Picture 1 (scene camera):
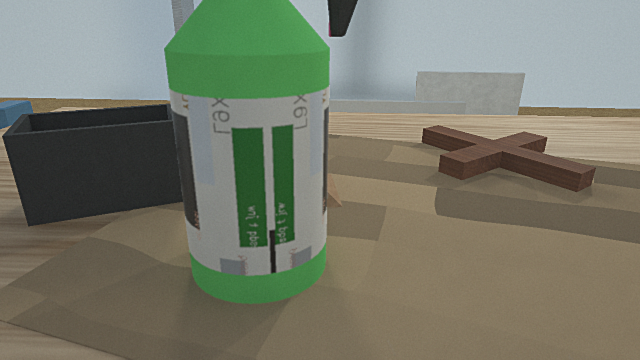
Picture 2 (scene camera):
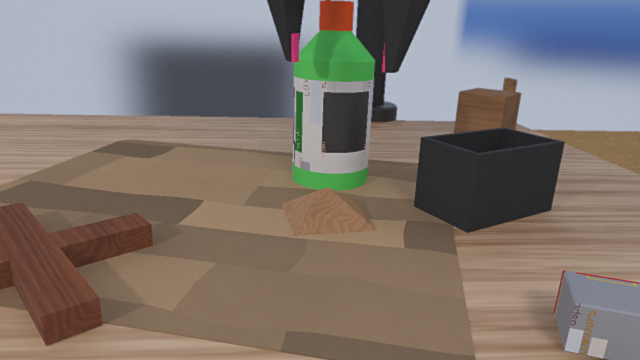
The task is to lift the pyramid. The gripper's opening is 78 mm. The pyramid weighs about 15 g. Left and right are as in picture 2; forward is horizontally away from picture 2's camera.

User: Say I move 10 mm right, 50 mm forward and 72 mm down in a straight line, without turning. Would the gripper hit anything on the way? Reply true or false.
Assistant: true
